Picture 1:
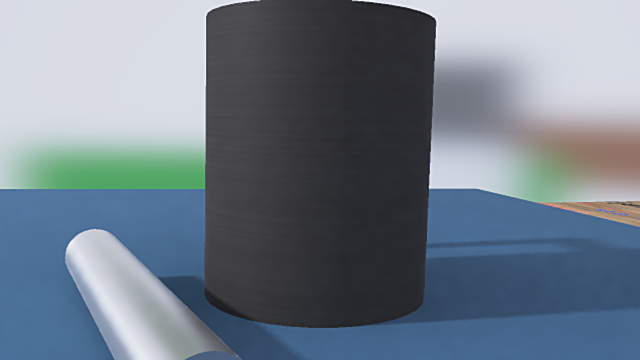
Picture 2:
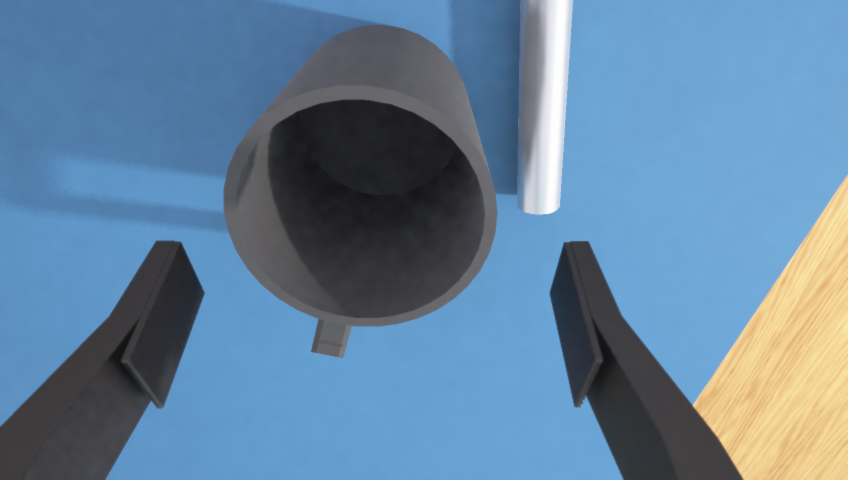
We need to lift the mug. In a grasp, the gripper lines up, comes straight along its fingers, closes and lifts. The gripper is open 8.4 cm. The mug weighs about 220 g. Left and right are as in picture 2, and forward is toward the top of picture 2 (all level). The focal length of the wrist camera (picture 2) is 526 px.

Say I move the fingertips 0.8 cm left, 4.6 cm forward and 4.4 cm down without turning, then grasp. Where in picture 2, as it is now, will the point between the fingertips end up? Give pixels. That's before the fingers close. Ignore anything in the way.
(348, 26)

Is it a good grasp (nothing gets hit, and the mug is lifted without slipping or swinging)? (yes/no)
no

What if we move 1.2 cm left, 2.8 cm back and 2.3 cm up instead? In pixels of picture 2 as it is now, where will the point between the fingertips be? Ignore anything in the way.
(322, 429)

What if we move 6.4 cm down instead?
(389, 161)

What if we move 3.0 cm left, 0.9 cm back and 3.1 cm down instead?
(282, 235)

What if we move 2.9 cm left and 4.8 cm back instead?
(278, 412)
